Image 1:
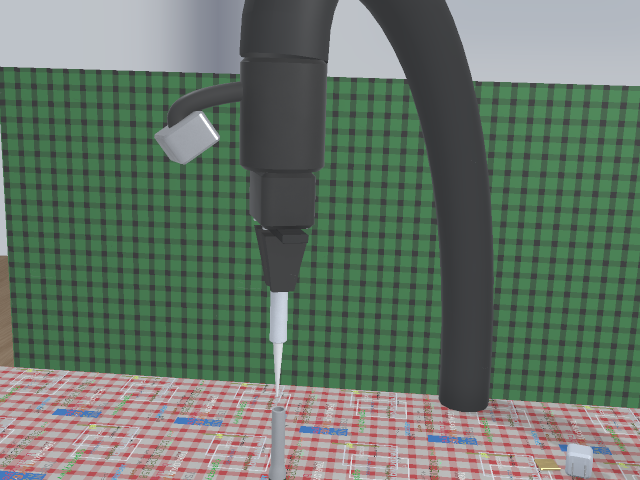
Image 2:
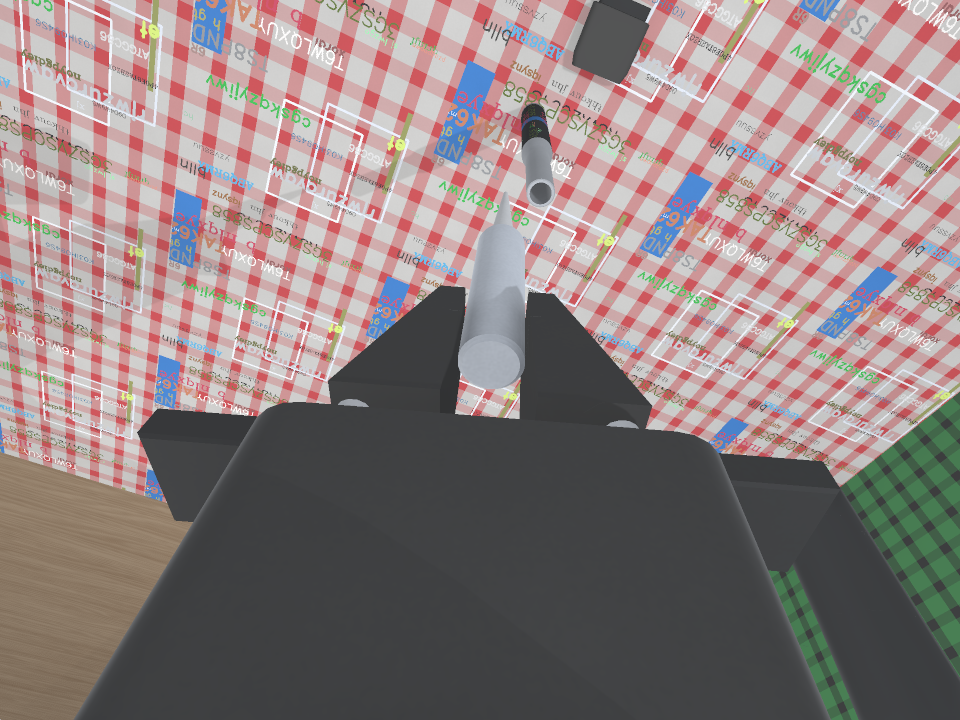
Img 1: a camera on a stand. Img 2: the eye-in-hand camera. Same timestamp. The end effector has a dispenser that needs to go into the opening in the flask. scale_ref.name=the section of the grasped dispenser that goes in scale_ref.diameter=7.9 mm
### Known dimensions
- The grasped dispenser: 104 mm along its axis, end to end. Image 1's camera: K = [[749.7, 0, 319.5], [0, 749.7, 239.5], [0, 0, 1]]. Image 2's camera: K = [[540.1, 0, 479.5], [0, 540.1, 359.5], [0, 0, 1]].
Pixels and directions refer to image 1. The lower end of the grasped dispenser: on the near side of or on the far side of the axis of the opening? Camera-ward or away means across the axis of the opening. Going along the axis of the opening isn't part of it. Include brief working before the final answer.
Image 1: tip at (277, 396), opening at (278, 409)
Image 2: tip at (505, 193), opening at (540, 193)
Let g be the gap along the axis, d the offset away from image 1's camera, and s the offset to the right in image 1
s ≈ -1.6 mm
In image 1 it looks 10.0 mm out along the axis: 0.91 g + 0.42 d = 10.0
In image 2 it looks -12.1 mm across the axis (right is positive): 0.91 d - 0.42 s = -12.1
Solving: g = 17.5 mm, d = -14.0 mm
=> near side
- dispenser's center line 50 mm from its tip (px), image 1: (278, 335)
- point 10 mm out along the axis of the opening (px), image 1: (279, 397)
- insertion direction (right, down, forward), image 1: [-0.03, 0.98, 0.21]
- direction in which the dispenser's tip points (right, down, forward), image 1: [-0.03, 0.98, 0.21]
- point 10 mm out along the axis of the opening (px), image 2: (541, 202)
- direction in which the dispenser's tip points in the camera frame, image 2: [0.07, -0.57, 0.82]
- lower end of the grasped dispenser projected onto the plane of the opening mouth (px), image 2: (506, 178)
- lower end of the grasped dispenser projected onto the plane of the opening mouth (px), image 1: (276, 416)
